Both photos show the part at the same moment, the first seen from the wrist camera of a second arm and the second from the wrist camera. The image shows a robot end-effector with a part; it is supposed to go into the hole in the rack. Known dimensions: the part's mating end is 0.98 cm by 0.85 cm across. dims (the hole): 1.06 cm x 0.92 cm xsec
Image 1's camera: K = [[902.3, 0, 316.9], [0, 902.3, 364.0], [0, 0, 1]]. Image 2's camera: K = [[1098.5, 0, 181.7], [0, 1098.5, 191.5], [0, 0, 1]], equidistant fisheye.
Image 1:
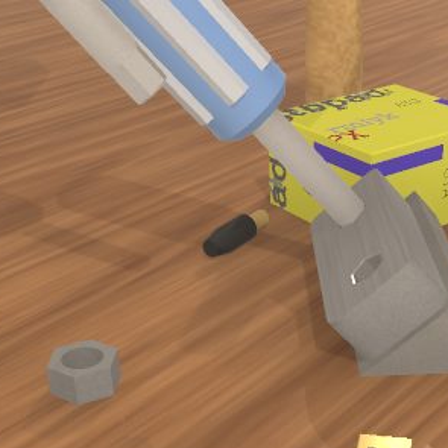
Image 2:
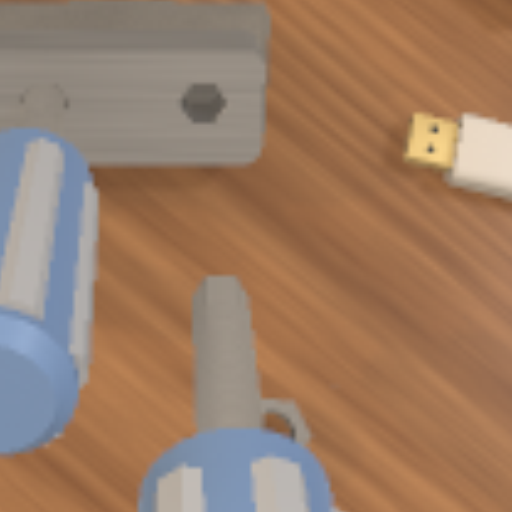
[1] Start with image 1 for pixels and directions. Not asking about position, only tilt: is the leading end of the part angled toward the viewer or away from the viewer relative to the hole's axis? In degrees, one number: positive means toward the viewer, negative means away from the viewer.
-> 1
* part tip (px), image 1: (154, 91)
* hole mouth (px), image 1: (366, 267)
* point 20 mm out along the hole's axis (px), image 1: (317, 215)
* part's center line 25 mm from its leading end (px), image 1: (73, 4)
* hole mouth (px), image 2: (203, 104)
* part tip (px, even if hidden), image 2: (219, 294)
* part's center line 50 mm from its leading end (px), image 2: (233, 478)
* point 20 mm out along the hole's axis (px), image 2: (208, 139)
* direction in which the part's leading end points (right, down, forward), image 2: [-0.01, -0.42, 0.91]
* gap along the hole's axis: 69.2 mm
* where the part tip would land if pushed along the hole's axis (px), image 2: (199, 135)
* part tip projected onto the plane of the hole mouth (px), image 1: (344, 284)
